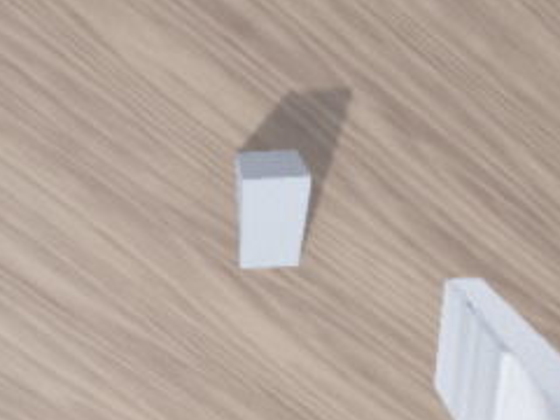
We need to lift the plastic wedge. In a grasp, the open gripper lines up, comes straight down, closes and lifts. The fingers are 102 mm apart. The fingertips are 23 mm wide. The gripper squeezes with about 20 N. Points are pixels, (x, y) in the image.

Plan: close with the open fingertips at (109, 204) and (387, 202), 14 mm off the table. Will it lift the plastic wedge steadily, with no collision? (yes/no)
yes
